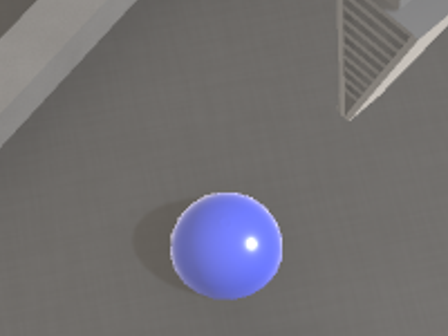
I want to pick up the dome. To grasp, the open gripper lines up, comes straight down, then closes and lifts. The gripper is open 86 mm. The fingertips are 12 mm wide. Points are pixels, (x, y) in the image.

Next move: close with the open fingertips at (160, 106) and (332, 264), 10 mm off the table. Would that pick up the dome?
No.
